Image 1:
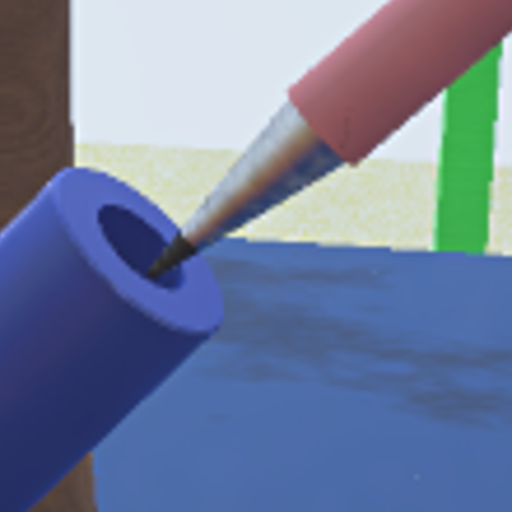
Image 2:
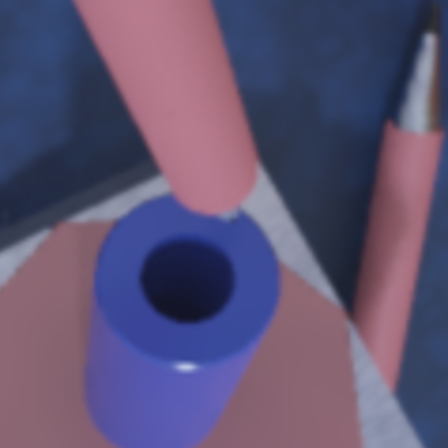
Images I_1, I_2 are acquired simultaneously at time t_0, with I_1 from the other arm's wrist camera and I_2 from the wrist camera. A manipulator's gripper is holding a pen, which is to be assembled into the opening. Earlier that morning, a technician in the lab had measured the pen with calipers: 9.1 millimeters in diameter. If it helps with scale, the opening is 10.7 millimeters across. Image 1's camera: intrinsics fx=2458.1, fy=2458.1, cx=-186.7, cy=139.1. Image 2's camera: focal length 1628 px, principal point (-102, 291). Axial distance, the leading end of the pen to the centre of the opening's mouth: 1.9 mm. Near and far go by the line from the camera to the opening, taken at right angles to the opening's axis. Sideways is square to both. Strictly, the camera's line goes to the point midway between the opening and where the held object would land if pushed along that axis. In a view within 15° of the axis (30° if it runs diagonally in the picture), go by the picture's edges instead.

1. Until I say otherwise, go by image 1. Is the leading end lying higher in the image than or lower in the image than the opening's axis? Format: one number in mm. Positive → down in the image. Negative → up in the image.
2
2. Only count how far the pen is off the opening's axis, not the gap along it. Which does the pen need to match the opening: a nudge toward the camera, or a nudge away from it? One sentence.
It needs a nudge away from the camera.
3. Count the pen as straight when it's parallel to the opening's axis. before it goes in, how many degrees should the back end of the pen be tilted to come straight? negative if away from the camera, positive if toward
+11.3°
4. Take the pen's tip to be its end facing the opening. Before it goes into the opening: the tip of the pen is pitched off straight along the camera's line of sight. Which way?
Toward the lens
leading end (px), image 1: (149, 276)
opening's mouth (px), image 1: (141, 247)
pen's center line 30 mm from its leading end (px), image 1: (401, 58)
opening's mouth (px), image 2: (187, 278)
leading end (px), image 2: (232, 218)
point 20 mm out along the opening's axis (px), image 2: (203, 226)
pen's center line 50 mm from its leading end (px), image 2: (175, 78)
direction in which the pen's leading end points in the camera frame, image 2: [0.29, 0.20, 0.94]
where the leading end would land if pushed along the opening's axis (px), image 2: (230, 223)
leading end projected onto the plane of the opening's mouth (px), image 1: (135, 289)
